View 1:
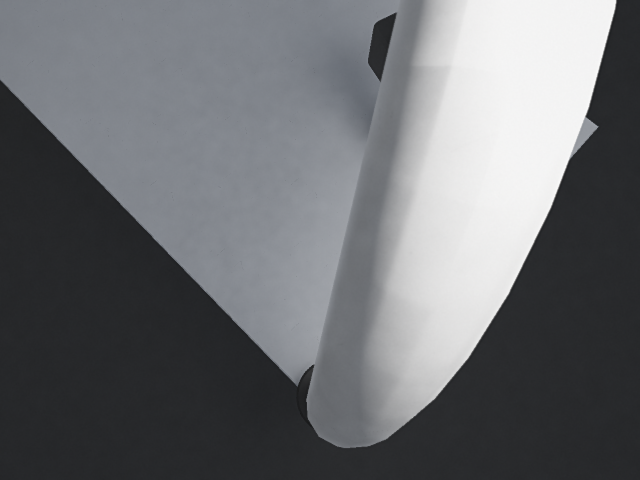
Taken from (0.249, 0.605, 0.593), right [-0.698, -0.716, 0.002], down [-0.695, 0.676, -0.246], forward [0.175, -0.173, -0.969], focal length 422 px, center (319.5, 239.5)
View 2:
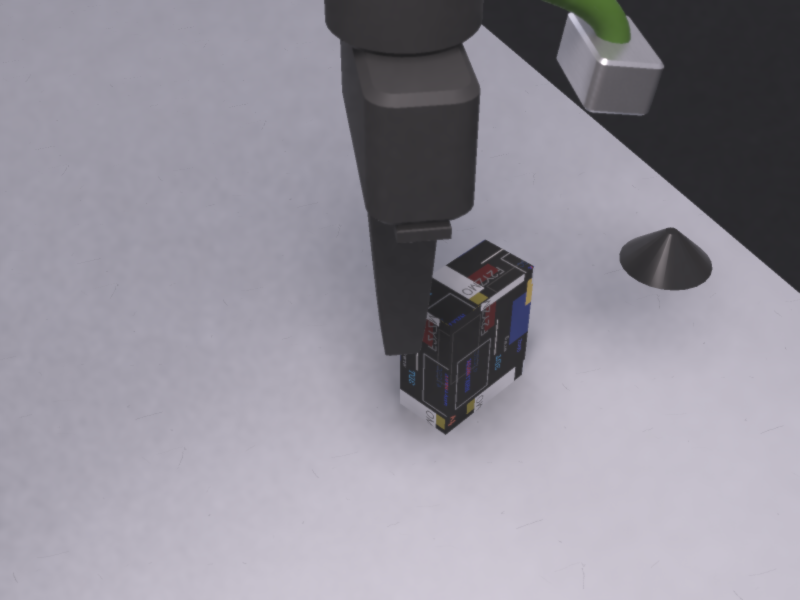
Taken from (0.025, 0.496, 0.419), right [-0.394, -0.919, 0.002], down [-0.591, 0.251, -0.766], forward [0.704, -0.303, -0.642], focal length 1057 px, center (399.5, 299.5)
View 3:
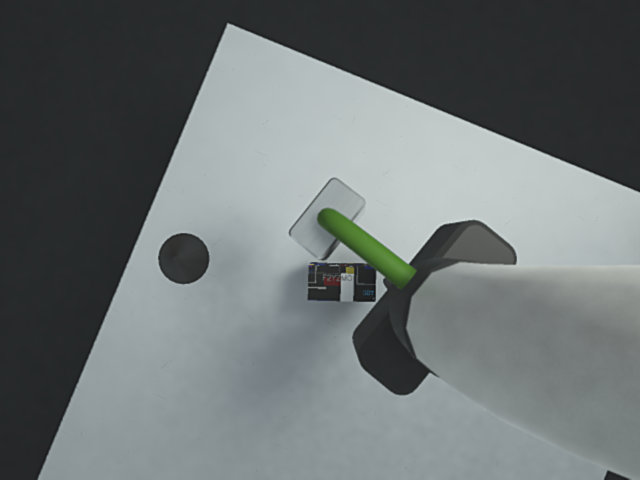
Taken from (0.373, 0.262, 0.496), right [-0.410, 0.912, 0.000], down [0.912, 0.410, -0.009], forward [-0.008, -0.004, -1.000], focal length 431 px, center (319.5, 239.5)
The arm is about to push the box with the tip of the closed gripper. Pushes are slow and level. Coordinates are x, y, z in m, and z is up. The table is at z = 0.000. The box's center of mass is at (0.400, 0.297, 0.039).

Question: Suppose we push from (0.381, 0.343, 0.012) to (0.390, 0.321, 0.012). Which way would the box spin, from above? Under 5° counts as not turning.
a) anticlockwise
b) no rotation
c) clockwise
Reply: b
